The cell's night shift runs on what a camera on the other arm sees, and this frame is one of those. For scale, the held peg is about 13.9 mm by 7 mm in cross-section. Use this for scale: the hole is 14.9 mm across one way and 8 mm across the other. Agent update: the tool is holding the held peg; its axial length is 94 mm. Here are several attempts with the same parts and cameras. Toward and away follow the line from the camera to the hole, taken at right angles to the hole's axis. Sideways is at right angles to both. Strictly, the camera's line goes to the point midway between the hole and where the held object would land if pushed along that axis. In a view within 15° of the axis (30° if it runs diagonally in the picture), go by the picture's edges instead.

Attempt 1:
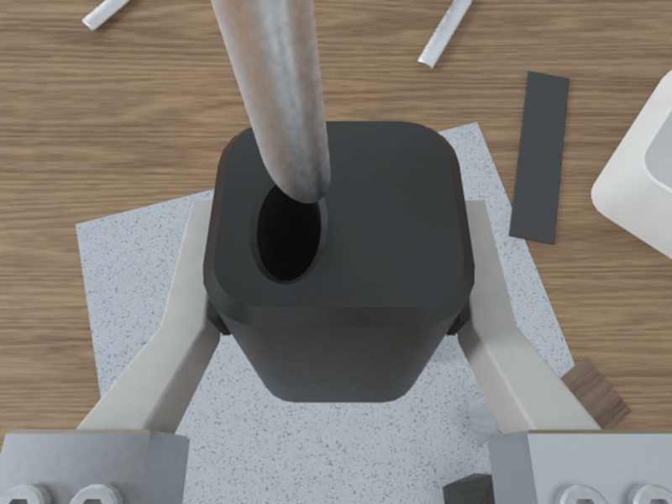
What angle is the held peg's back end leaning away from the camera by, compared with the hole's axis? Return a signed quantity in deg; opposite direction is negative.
-3

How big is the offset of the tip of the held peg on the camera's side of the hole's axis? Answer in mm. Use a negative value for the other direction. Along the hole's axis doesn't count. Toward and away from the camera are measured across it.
-4

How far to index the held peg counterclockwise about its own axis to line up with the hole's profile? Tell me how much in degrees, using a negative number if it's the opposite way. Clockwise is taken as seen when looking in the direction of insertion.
-22

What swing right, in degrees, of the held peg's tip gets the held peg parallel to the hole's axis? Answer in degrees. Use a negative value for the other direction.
-3

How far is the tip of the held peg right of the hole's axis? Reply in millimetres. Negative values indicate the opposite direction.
2
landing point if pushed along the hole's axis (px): (299, 195)
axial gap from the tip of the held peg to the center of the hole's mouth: 7 mm

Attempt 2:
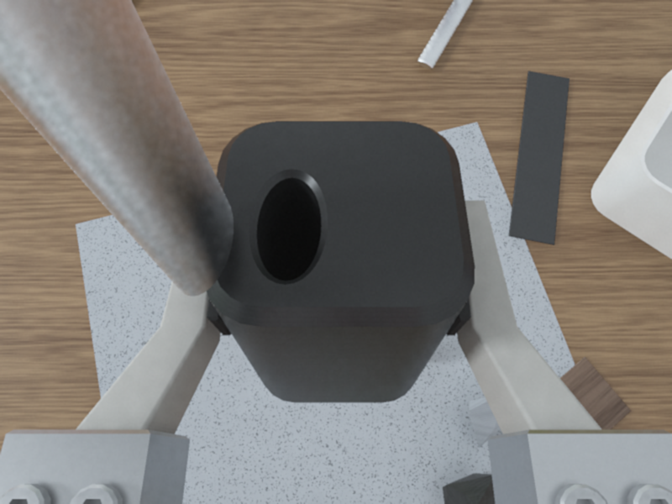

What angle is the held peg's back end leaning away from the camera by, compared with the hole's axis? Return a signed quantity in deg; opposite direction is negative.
2

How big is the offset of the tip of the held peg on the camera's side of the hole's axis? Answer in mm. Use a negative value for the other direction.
0

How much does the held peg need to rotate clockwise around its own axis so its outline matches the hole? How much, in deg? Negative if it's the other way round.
-1

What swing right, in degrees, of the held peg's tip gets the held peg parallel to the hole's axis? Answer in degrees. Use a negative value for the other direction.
-3

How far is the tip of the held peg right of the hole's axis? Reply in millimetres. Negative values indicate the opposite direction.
-10
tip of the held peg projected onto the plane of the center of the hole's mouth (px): (209, 251)
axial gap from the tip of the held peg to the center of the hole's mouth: 2 mm

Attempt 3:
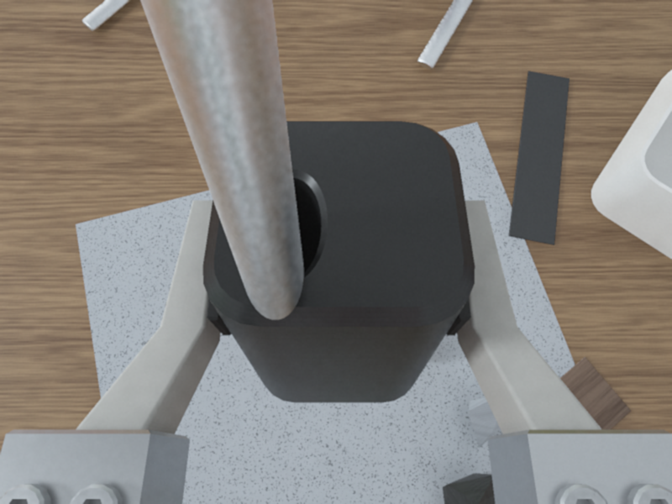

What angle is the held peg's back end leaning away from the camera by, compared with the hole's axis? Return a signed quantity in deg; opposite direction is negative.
3

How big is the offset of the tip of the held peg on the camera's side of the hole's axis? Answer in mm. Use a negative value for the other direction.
6

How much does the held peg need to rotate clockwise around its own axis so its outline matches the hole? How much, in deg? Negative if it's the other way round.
9

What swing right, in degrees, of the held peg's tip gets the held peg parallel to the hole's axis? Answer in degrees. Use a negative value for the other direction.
1

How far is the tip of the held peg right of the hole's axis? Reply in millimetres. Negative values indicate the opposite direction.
-3
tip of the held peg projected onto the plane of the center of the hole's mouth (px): (273, 269)
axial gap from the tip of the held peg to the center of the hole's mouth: 0 mm
